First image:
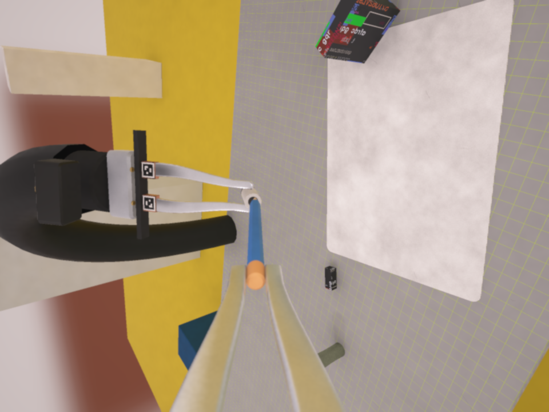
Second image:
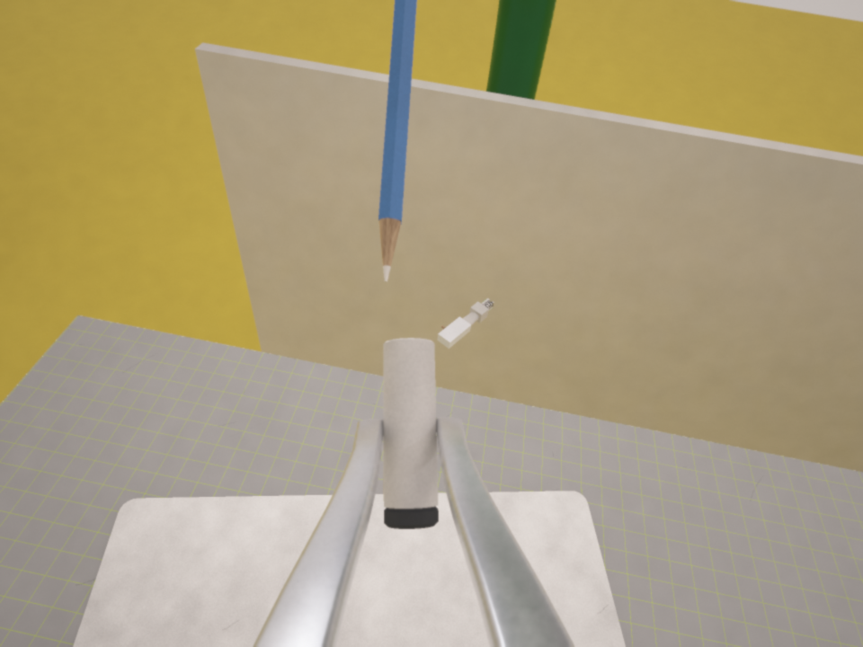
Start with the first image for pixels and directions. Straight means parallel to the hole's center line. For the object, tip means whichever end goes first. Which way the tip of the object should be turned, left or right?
It should be turned to the left.

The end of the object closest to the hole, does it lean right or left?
It leans right.

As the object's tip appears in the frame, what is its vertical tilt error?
Tip tilted up

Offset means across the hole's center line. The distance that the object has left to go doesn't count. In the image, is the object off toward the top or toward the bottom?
Top

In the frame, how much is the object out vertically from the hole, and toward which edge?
7 mm, toward the top edge

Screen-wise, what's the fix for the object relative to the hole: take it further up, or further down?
Take it further down on the screen.
